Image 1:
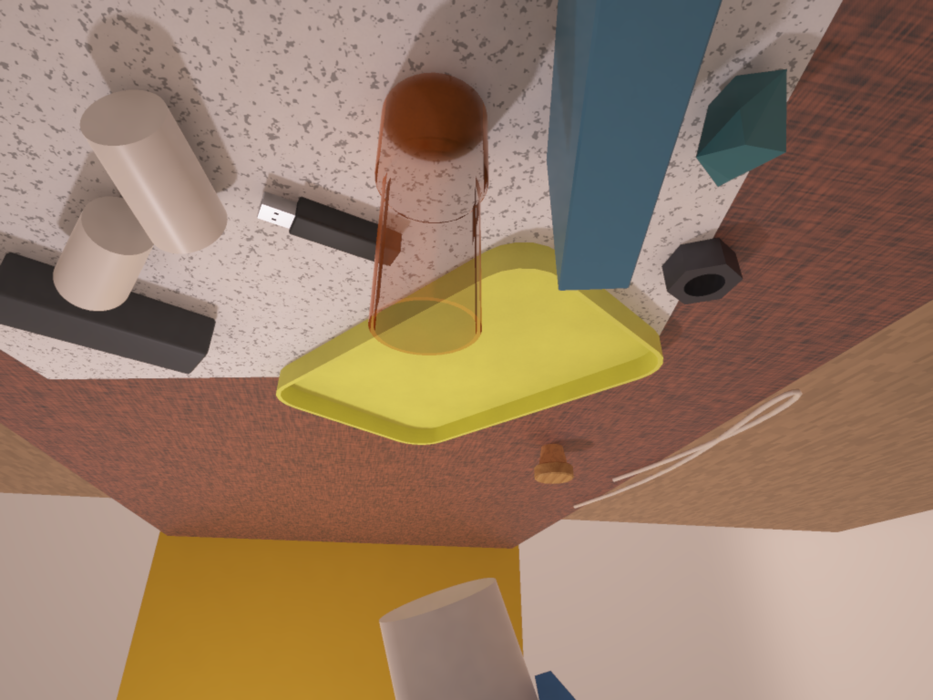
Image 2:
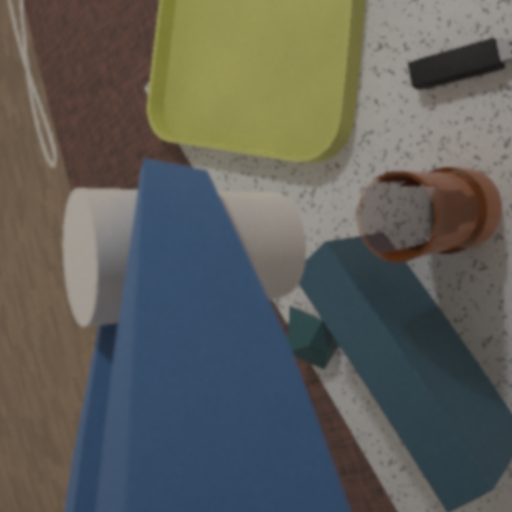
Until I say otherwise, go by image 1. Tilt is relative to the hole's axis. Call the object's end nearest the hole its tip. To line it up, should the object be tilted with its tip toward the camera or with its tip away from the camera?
Tilt it 11° with its tip away from the camera.
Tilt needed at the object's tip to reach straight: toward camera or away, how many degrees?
Away, 11°
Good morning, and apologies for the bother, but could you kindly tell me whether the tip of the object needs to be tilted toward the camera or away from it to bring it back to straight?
Away
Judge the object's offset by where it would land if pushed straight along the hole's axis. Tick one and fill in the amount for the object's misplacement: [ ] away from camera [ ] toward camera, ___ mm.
Toward camera, 1.5 mm
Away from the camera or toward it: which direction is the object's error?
Toward the camera.
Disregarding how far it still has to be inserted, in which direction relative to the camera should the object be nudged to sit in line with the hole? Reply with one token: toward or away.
away
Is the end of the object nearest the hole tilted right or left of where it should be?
left
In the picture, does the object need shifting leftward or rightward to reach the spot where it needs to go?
It needs shifting leftward.
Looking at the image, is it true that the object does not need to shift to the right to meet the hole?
Yes
